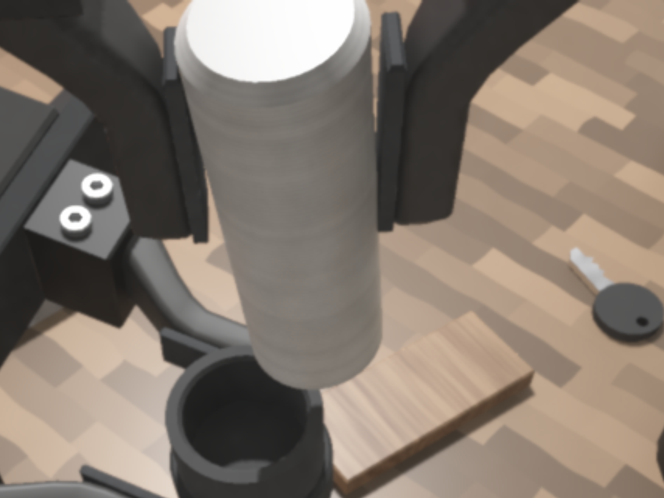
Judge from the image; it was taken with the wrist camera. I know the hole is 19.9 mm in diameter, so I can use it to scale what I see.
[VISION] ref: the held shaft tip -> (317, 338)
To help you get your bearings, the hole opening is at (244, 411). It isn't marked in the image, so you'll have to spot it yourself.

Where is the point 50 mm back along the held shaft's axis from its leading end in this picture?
(274, 48)

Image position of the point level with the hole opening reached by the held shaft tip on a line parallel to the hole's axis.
(318, 382)

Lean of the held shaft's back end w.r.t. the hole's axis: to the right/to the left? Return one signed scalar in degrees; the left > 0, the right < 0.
+4

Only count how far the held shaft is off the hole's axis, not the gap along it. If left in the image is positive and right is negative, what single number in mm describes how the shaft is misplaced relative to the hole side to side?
-12.1 mm

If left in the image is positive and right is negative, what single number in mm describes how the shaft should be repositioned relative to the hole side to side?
+12.1 mm

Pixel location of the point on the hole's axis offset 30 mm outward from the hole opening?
(224, 288)

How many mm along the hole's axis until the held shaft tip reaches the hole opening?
11.7 mm

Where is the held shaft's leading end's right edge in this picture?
(371, 331)

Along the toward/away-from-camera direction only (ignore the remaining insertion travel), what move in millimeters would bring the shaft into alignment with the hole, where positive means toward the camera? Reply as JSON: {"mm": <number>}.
{"mm": 4.2}

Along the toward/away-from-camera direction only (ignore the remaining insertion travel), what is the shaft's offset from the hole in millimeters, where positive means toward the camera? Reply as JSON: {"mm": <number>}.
{"mm": -4.2}
